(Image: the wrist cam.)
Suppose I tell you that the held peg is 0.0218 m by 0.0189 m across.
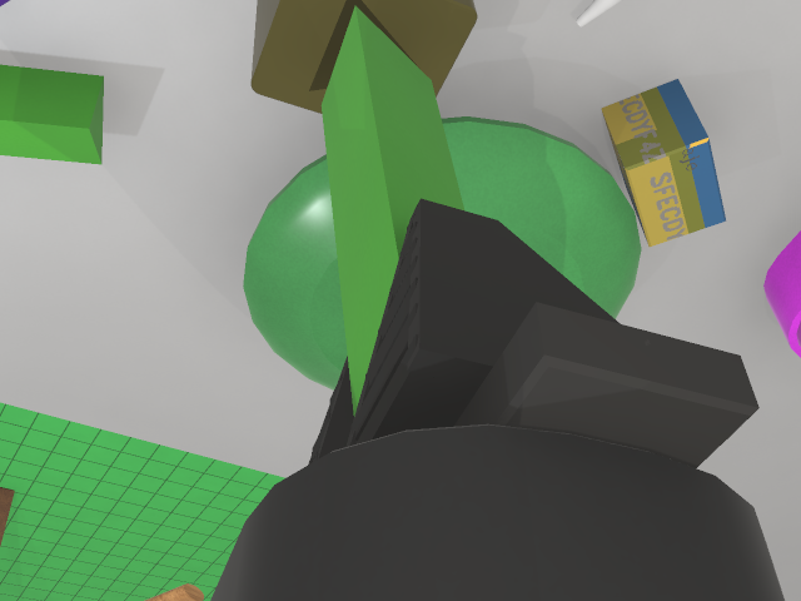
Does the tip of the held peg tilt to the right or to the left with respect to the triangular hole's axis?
left

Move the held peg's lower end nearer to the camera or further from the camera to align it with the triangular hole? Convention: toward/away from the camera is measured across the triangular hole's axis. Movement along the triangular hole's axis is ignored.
further

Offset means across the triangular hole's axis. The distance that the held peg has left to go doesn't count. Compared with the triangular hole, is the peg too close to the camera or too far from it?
Too close

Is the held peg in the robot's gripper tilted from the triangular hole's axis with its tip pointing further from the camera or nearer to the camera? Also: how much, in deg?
nearer, 1°

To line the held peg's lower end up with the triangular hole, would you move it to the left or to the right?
left

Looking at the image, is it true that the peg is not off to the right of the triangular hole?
No

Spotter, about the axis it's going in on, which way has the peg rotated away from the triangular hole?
Counterclockwise

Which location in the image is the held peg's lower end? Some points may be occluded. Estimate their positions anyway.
[369, 65]

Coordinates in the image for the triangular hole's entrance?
[361, 53]

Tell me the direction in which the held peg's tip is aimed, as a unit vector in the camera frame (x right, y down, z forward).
[-0.12, -0.73, 0.67]

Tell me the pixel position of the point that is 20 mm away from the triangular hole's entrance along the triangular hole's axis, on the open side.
[366, 113]

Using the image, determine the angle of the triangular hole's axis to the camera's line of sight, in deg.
31°

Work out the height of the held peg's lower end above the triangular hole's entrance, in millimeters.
6.7 mm

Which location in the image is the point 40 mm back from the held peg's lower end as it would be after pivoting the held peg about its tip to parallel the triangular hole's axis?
[382, 204]

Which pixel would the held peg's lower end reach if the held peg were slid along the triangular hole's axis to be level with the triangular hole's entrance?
[367, 46]
